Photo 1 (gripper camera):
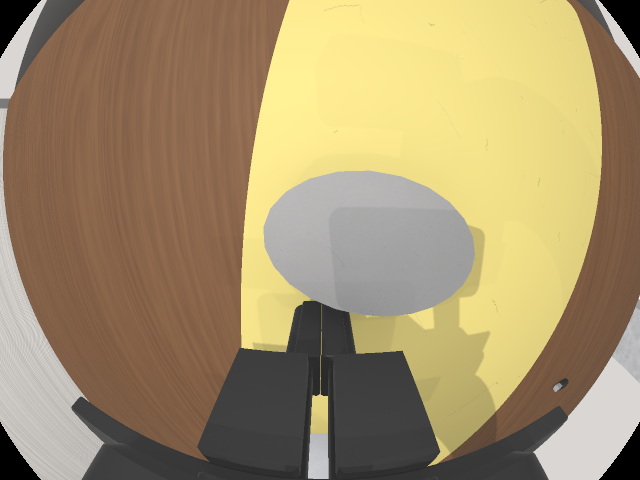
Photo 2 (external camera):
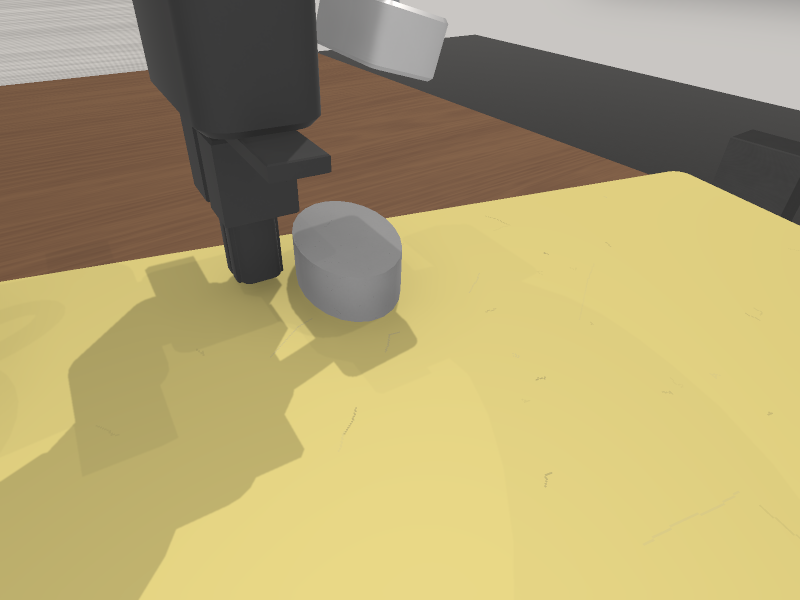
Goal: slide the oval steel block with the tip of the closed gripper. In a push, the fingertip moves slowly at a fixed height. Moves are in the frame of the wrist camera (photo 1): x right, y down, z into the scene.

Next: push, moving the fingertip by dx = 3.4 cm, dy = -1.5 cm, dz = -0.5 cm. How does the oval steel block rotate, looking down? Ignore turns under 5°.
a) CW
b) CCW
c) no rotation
b

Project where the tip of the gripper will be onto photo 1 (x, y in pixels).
[403, 288]
